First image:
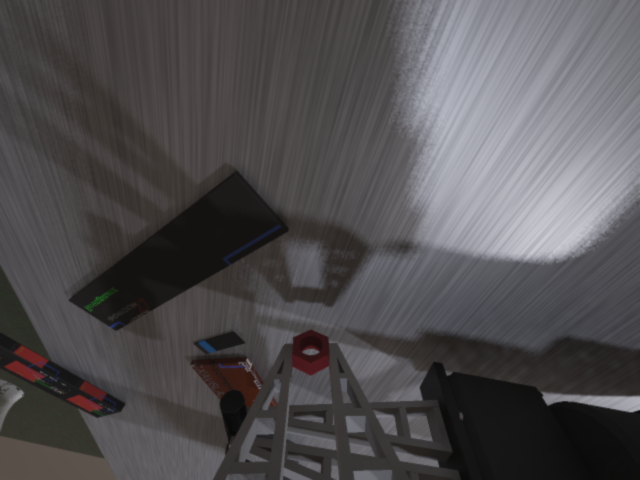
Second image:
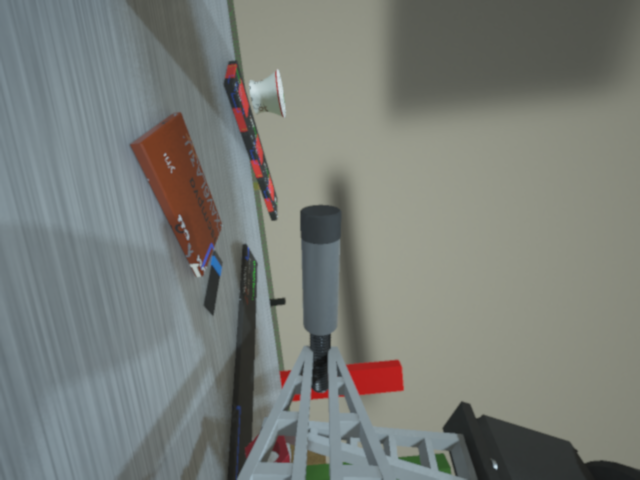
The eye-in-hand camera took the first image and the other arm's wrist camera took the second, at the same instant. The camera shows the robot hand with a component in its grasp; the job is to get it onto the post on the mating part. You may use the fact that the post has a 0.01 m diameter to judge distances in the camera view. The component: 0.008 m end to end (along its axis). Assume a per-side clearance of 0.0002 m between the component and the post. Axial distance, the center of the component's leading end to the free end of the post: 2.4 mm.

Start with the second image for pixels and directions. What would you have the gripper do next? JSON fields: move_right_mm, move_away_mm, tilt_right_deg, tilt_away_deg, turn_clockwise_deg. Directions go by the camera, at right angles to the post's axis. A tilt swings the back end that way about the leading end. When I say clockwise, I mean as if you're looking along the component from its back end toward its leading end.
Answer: {"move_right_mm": 24.6, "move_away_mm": 26.9, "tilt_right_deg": 0, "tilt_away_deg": 0, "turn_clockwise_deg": 0}
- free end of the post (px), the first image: (231, 400)
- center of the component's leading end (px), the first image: (310, 358)
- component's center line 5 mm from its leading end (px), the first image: (310, 350)
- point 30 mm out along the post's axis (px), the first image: (220, 349)
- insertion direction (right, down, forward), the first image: [-0.02, 0.87, 0.49]
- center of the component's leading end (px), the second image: (267, 450)
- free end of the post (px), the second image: (320, 385)
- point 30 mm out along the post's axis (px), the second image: (320, 426)
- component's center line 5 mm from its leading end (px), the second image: (267, 458)
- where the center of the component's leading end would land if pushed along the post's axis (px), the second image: (266, 446)
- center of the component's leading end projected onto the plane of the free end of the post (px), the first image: (310, 361)

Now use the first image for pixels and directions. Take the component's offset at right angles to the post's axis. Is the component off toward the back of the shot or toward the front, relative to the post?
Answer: Toward the back

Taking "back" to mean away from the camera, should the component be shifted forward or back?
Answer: forward
